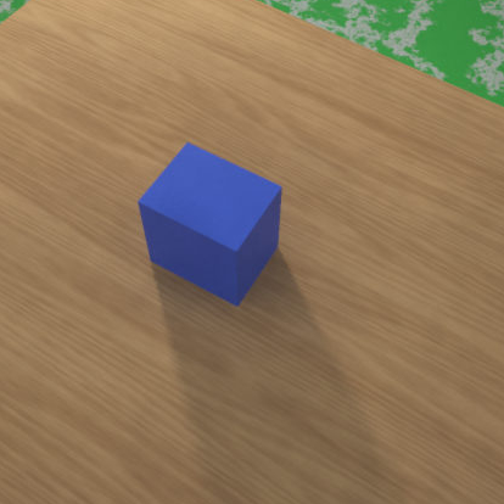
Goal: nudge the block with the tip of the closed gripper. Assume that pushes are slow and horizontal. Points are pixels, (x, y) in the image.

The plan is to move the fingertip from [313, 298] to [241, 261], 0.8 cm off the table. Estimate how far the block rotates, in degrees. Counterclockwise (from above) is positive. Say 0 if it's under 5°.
0
